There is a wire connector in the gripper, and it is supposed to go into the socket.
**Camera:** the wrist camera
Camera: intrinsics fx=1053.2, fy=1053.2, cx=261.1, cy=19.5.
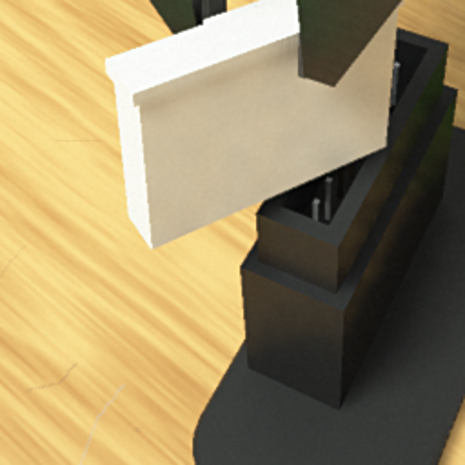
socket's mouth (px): (359, 122)
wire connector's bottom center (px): (261, 181)
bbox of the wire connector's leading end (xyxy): [129, 120, 385, 251]
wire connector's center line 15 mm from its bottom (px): (261, 97)
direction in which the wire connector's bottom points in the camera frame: [0.00, 0.81, 0.59]
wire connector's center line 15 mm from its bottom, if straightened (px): (258, 108)
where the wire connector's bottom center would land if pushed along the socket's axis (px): (262, 198)
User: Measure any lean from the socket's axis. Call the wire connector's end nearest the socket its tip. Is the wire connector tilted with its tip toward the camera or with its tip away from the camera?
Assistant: It's tilted 8° with its tip toward the camera.
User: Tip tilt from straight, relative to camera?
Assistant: 8° toward the camera.
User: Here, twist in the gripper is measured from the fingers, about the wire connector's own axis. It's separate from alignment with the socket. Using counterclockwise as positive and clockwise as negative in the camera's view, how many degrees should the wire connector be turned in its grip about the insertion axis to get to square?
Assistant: +31°
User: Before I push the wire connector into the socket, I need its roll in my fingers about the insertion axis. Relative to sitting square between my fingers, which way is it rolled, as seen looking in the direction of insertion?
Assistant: Clockwise
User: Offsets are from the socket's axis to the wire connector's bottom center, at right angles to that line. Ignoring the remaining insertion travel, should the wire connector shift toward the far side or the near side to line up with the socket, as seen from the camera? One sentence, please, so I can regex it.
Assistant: It should shift toward the far side.
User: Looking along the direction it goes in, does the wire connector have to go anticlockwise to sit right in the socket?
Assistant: Yes
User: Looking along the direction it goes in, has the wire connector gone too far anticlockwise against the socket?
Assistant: No
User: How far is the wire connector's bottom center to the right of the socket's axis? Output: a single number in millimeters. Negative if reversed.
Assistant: -13.7
